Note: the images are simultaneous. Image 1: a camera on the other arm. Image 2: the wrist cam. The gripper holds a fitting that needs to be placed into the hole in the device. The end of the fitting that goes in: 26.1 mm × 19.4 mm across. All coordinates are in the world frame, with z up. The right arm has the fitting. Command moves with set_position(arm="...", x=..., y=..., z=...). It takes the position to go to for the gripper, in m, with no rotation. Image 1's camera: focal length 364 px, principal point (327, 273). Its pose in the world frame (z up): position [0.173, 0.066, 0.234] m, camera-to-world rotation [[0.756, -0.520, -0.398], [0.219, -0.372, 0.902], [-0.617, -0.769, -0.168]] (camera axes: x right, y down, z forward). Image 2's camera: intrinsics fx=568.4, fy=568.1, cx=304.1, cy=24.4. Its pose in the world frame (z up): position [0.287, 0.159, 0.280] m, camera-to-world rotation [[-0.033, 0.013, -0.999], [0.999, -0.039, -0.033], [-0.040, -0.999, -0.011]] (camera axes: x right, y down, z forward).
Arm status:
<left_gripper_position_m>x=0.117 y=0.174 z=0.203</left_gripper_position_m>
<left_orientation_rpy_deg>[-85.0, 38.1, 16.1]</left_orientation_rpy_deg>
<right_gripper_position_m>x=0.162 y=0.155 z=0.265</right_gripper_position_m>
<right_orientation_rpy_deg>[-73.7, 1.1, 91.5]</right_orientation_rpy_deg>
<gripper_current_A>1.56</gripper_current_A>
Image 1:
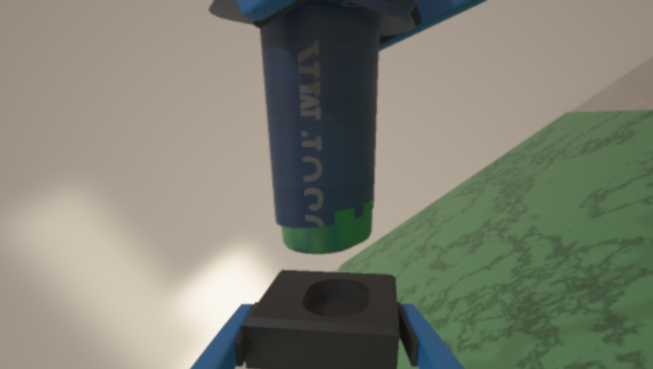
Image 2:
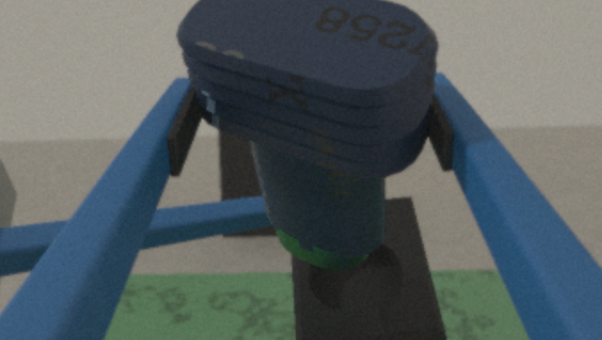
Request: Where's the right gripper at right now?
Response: x=0.162 y=0.155 z=0.265

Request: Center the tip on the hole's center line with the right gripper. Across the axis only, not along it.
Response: set_position(arm="right", x=0.163, y=0.163, z=0.265)

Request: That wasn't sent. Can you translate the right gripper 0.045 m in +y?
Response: set_position(arm="right", x=0.162, y=0.200, z=0.265)
